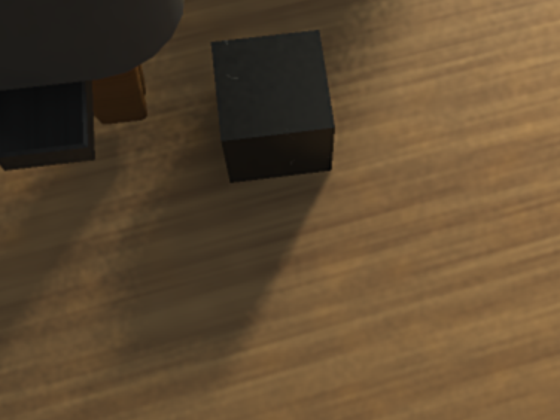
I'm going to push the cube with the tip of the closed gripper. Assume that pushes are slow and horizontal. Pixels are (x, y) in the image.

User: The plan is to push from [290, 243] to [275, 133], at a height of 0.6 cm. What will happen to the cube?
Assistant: It slides along with almost no turn.
